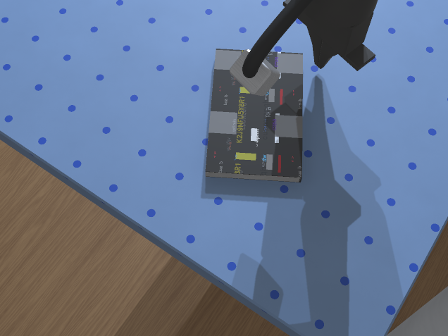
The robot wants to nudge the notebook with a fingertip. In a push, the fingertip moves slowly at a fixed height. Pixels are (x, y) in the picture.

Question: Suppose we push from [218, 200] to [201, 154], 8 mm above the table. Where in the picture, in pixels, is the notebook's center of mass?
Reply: [256, 112]

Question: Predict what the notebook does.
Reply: It slides, and turns clockwise by about 15° (seen from above).
